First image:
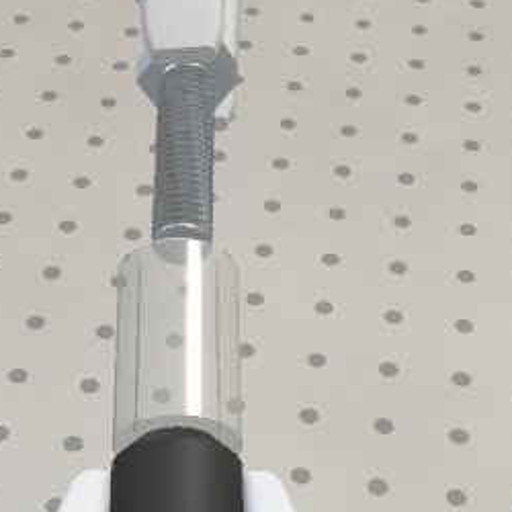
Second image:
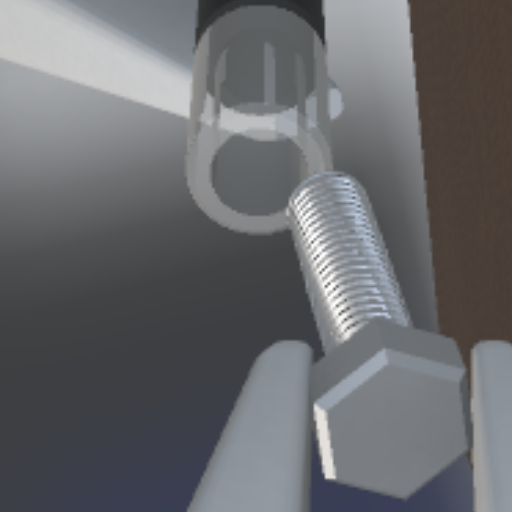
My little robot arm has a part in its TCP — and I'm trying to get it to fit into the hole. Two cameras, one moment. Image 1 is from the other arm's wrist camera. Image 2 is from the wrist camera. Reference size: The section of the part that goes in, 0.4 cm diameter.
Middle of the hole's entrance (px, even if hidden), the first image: (178, 267)
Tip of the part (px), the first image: (181, 246)
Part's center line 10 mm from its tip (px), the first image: (184, 135)
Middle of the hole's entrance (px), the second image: (259, 172)
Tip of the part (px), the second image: (327, 205)
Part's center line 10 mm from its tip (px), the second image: (363, 320)
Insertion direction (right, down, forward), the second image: [-0.05, -0.30, 0.95]
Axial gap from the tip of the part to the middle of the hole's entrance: 0.004 m
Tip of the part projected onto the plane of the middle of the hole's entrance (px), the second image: (325, 167)
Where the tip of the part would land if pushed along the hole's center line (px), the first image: (181, 297)
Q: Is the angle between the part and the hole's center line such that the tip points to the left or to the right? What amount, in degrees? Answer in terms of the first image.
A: 1° left
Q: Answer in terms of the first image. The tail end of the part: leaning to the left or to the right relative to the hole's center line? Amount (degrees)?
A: 1° right
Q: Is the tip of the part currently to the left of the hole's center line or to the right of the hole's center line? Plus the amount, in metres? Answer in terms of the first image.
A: 0.000 m
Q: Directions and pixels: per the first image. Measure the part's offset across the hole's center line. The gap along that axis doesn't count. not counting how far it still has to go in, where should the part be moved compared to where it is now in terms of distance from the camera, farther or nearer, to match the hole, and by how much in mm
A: nearer, 3 mm
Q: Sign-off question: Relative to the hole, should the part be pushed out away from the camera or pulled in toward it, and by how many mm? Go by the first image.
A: In toward the camera, 3 mm
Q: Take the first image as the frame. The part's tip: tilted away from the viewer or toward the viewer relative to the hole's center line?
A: Toward
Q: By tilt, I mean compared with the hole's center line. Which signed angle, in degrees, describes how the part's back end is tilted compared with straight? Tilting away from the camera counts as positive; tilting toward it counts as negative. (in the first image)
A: +7°
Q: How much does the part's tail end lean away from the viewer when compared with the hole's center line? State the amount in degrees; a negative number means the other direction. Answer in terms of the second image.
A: 0
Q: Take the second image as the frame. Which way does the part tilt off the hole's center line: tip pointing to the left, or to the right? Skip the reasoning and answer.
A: Left
